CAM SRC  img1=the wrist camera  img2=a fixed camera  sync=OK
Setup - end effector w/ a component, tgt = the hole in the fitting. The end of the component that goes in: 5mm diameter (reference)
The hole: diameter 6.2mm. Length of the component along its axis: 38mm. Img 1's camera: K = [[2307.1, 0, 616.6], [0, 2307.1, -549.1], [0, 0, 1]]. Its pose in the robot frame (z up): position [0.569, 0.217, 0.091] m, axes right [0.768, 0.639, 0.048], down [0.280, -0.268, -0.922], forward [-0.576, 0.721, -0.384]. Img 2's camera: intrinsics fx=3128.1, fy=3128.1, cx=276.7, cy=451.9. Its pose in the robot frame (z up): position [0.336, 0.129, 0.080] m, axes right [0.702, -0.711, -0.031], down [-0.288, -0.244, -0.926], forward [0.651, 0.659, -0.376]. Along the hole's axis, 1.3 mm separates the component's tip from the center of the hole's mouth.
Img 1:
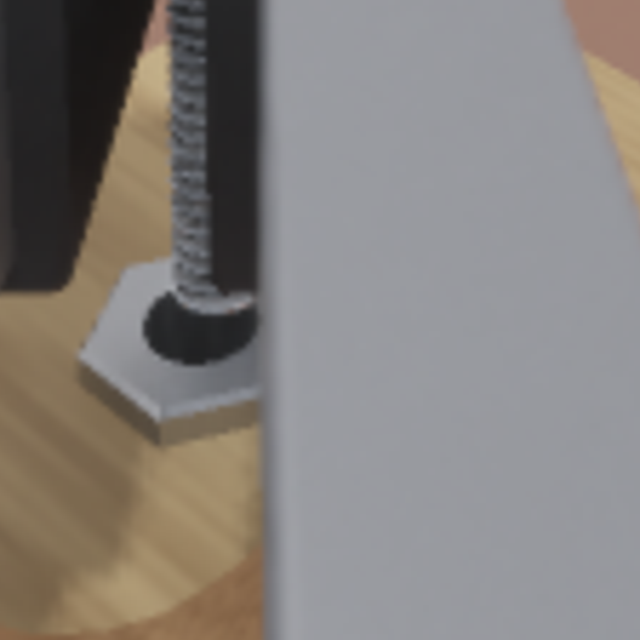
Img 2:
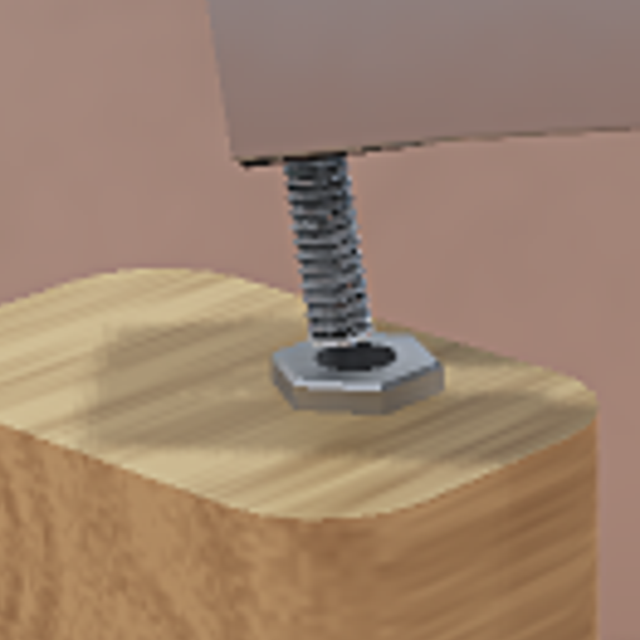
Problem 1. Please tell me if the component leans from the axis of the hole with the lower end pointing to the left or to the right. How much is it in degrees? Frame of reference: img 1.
Left, 1°
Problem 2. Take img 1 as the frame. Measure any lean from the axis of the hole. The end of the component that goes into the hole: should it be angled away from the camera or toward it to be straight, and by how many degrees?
Away from the camera, 7°
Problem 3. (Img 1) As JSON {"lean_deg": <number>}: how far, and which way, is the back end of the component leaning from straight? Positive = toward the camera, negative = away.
{"lean_deg": -7}
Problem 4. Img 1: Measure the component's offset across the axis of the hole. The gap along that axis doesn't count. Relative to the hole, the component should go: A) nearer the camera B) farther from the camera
A
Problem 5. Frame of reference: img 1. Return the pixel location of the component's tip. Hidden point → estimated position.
(217, 288)
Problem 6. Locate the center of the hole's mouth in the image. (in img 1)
(201, 322)
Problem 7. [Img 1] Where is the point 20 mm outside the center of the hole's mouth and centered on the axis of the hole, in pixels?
(192, 14)
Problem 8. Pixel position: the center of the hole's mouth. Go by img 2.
(356, 356)
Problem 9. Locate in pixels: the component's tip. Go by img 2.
(341, 336)
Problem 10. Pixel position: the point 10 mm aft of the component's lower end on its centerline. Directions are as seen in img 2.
(322, 209)
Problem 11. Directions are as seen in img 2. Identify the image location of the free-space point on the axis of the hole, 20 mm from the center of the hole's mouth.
(350, 95)
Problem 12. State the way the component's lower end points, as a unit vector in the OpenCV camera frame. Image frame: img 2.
[0.15, 0.92, 0.37]
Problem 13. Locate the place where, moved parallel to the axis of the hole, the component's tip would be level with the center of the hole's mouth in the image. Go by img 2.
(341, 353)
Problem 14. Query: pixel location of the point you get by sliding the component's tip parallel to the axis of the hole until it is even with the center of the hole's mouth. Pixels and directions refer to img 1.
(218, 307)
